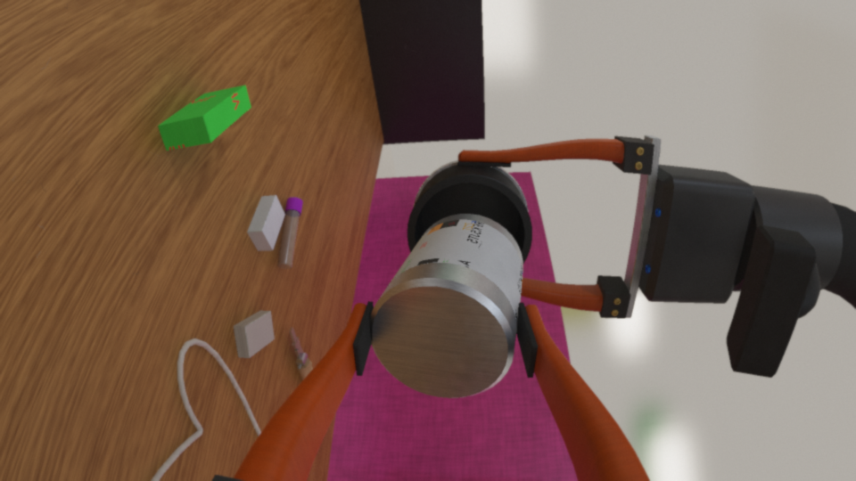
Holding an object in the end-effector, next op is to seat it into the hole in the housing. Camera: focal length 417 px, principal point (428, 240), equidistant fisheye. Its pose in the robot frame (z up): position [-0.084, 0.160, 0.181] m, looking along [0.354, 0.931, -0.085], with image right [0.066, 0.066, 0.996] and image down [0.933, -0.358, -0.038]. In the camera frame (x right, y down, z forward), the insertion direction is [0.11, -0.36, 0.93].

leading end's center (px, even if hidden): (469, 263)
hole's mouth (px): (469, 236)
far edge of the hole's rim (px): (467, 285)
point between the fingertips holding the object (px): (445, 317)
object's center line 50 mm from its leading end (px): (448, 318)
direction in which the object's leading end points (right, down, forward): [0.24, -0.38, 0.89]
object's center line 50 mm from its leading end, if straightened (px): (466, 316)
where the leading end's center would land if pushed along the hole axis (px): (469, 248)

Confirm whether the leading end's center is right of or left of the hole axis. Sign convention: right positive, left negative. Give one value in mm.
0.3

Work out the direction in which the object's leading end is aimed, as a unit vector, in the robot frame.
[-0.02, 0.98, 0.18]

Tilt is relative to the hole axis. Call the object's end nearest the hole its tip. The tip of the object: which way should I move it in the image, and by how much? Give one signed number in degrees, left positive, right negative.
8°

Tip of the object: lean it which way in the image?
Left

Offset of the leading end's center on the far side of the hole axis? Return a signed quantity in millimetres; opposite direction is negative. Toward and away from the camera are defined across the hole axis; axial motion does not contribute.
7.0

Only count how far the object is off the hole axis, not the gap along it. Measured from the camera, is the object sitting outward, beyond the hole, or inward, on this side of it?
Outward

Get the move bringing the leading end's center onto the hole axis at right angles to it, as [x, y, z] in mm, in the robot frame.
[-7.0, 0.0, 0.2]

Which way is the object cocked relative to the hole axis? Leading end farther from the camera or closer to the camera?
closer

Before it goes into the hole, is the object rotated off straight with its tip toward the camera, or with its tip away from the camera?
It's rotated with its tip toward the camera.

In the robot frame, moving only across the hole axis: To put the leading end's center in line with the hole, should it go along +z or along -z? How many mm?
+z, 0.2 mm
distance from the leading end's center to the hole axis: 7.0 mm
